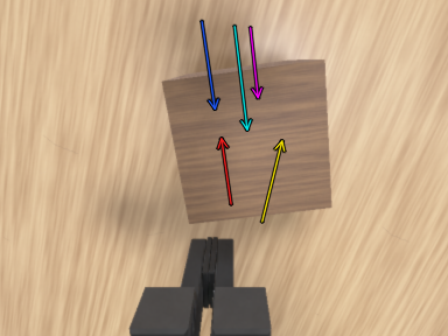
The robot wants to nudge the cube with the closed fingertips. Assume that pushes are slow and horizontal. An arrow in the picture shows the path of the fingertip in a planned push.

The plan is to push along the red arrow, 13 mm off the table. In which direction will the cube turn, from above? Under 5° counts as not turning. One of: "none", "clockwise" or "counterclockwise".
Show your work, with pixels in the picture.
The push goes from (231, 204) to (221, 138).
In the picture, it goes mostly up.
The center of mass is at (247, 129). Projected to the push's height, it's at (246, 122).
The push's line passes left of the center of mass.
Pushing up, left of the center of mass, turns it clockwise.
Answer: clockwise
